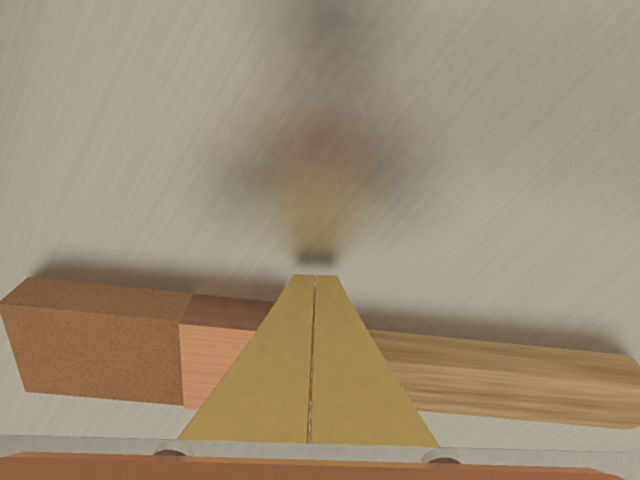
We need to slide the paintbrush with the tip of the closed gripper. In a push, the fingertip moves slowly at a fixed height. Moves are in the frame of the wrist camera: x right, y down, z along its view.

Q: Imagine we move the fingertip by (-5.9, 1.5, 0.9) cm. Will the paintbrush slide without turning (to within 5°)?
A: No

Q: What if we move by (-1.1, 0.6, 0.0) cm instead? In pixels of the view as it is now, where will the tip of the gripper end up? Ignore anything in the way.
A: (270, 306)
